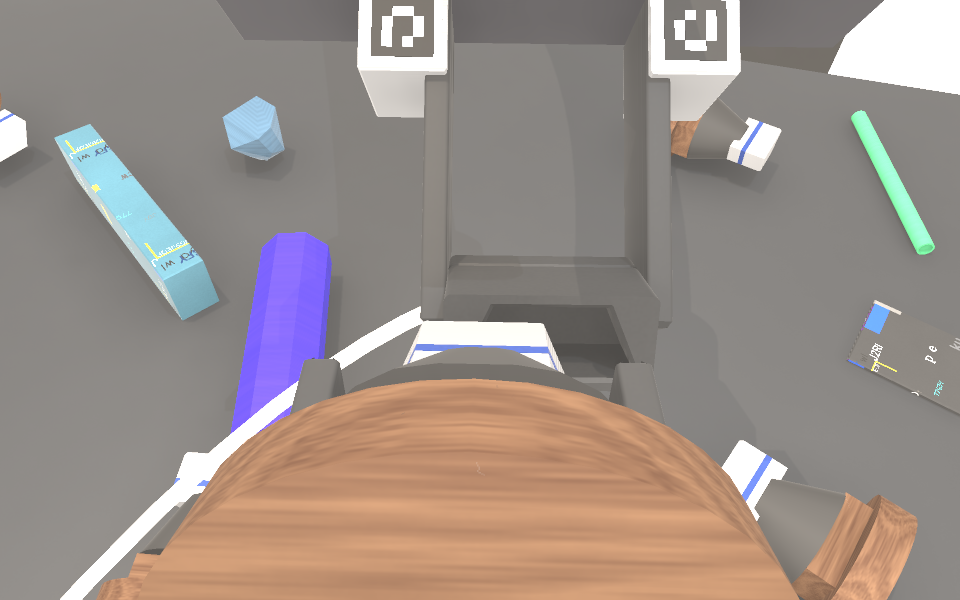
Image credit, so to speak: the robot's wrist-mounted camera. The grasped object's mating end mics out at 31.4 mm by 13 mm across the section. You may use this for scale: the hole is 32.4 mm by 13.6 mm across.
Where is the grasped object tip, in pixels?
(482, 355)
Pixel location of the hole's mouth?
(550, 344)
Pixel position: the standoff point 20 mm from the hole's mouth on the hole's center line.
(561, 395)
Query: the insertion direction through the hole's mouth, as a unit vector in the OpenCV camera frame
[0.00, -0.34, 0.94]
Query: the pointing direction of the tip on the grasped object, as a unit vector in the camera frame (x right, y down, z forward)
[0.02, -0.34, 0.94]
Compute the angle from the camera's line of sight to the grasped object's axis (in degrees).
24
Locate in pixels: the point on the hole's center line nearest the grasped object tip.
(553, 358)
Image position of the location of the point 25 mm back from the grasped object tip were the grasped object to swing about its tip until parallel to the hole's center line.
(483, 428)
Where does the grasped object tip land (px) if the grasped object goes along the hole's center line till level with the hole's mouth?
(482, 341)
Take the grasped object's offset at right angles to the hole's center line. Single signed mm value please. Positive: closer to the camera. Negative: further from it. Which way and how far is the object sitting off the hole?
2.0
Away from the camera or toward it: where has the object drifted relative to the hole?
Toward it
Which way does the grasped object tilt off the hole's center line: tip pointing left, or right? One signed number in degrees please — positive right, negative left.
1
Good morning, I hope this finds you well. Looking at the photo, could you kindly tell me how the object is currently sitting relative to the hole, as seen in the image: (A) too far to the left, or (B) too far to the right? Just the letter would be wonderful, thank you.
A
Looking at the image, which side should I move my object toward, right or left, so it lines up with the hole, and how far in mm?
Right, 11.8 mm
